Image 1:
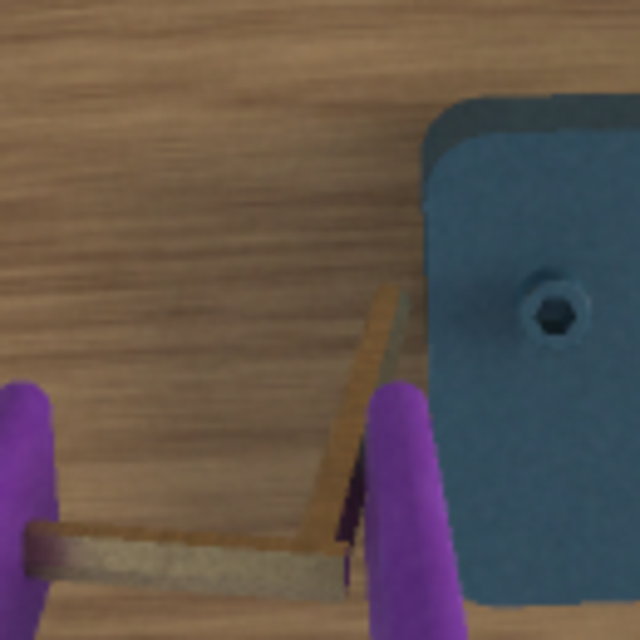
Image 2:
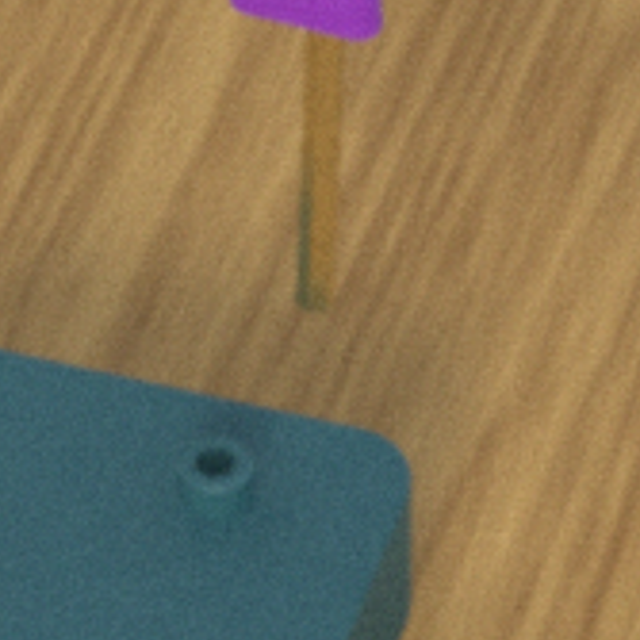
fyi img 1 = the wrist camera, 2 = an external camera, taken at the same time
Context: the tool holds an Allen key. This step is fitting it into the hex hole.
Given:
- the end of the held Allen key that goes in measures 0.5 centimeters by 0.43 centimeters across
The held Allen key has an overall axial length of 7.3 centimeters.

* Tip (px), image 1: (391, 300)
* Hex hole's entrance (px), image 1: (555, 316)
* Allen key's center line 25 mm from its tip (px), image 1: (371, 372)
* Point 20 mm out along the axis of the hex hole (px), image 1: (572, 372)
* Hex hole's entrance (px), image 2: (215, 462)
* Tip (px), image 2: (314, 303)
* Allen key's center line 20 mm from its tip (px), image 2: (319, 182)
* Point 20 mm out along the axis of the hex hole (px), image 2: (212, 351)
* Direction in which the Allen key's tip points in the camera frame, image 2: [-0.01, 0.78, 0.62]
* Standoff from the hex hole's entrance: 10 mm
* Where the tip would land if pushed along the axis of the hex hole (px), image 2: (315, 360)
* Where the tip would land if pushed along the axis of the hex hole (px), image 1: (391, 274)
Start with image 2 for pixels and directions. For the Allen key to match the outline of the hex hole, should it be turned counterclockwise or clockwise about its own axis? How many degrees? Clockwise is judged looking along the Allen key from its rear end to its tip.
Can't tell exactly from this view: probably between 13 degrees clockwise and 18 degrees counterclockwise. A closer look or another angle would help.
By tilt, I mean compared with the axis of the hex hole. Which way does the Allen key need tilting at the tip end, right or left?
Right
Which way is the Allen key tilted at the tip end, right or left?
Left
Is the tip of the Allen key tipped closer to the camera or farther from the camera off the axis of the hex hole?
Closer
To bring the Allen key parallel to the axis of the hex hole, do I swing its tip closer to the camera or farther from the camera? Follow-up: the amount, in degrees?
5 degrees farther
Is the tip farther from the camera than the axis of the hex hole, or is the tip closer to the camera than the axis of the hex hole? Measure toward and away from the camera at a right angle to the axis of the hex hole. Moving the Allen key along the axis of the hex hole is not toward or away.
Farther
